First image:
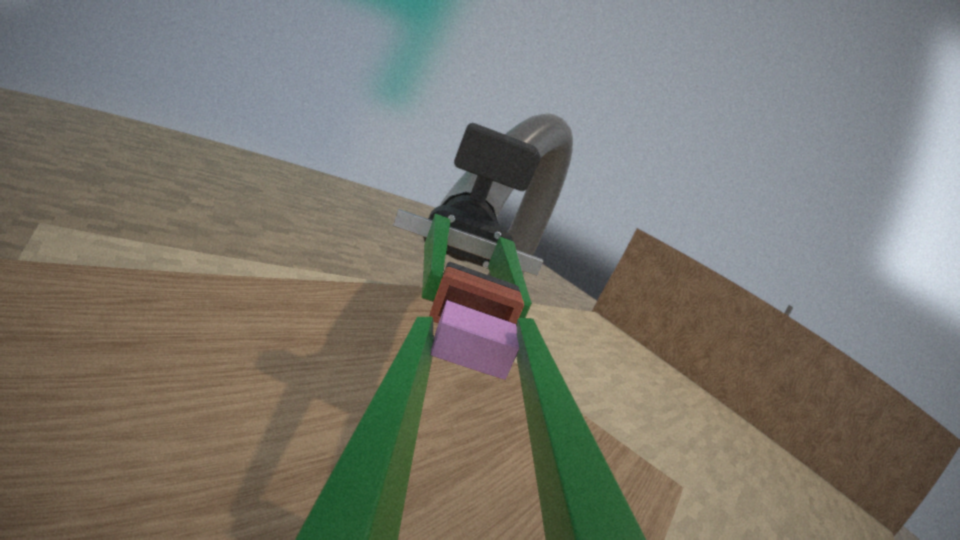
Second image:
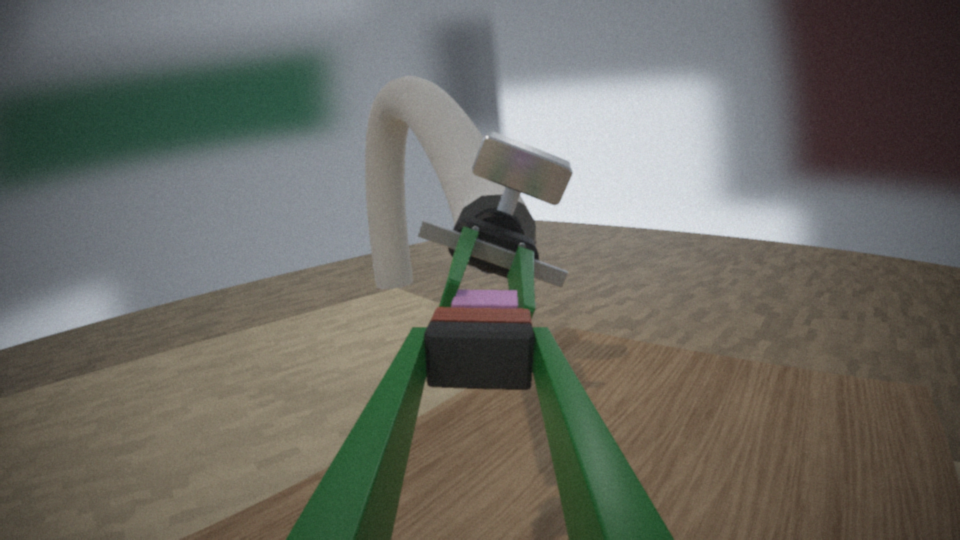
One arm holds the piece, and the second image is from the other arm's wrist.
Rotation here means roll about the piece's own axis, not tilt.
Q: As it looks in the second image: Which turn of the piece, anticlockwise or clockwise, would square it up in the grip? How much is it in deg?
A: clockwise, 19°
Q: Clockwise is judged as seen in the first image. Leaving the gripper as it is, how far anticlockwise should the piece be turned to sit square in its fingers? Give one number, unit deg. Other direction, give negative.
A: +19
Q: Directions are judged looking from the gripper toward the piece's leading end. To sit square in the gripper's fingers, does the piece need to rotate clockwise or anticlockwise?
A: anticlockwise
